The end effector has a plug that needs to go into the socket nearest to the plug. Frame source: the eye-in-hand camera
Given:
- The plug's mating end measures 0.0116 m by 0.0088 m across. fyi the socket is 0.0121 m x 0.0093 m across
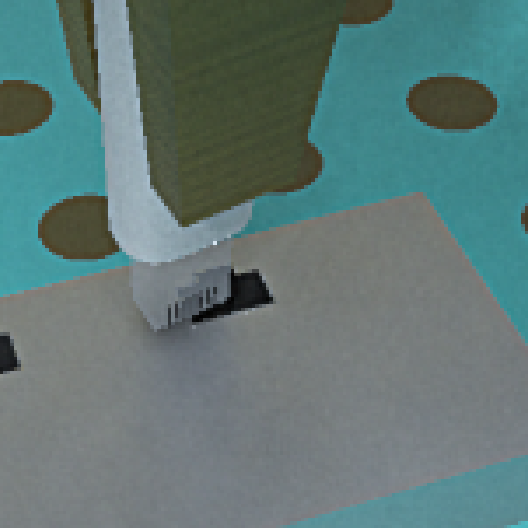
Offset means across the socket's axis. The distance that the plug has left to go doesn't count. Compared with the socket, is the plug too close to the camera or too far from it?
Too close

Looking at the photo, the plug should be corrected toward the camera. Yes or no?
No

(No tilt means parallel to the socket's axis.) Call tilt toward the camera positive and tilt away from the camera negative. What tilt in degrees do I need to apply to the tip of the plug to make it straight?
+6°

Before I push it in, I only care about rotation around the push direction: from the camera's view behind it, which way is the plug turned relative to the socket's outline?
Counterclockwise

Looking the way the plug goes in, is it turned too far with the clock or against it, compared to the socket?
Against it

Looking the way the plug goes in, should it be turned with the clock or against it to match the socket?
With it

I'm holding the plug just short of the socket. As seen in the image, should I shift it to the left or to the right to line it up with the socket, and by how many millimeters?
To the right, 6.5 mm

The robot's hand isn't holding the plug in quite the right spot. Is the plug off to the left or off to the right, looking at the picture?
It's off to the left.

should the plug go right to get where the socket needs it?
yes
